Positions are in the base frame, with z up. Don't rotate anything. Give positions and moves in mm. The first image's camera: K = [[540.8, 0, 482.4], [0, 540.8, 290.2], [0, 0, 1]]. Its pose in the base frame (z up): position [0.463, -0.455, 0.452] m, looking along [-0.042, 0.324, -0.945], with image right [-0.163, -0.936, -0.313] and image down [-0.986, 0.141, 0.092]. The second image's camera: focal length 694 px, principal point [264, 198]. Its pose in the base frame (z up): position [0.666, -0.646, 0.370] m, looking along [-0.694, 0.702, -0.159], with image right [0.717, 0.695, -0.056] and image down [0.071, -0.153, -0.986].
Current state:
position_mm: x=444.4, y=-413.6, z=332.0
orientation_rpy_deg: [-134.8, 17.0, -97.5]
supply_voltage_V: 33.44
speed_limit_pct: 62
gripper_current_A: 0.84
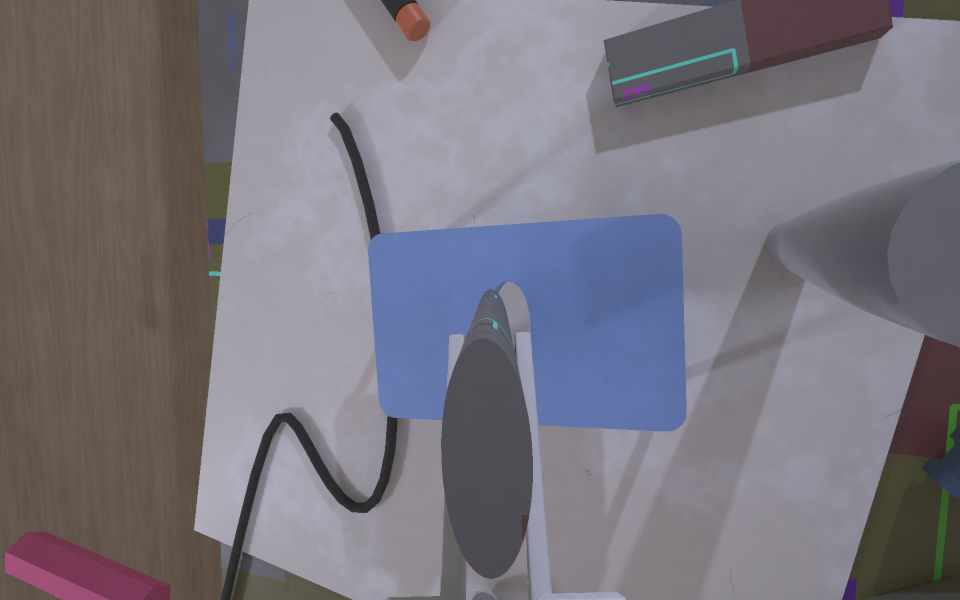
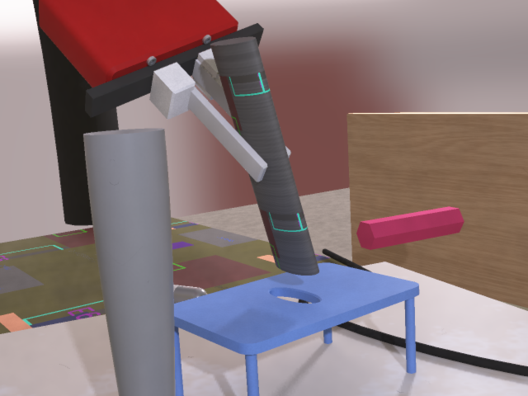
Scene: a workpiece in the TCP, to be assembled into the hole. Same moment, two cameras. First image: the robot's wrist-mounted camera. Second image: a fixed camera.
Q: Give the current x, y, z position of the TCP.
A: x=444.4, y=-413.6, z=332.0
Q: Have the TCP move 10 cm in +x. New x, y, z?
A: x=544.4, y=-413.6, z=332.0
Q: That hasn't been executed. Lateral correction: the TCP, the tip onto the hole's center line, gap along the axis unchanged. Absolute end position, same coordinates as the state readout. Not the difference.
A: x=443.7, y=-416.0, z=332.0
